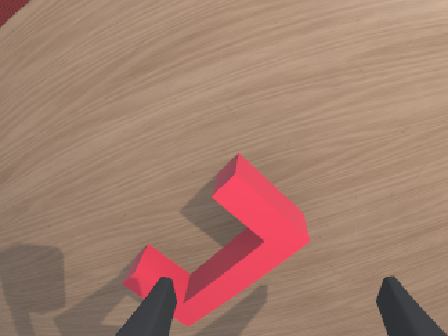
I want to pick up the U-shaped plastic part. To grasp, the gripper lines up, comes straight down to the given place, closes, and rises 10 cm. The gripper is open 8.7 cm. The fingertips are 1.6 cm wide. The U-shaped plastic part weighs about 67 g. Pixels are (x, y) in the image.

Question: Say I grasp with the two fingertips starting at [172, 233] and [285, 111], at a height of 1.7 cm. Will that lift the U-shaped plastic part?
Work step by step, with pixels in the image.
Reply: Way in: clear.
The fingers overlap it by 1.0 cm from their tips.
Width at the pads: 1.5 cm
Once gripped, the pads press on it head-on.
Weight: about 67 g
Center of mass: [218, 258], 5.2 cm horizontally from the middle of where it's gripped
The pads can hold that.
Answer: Yes.
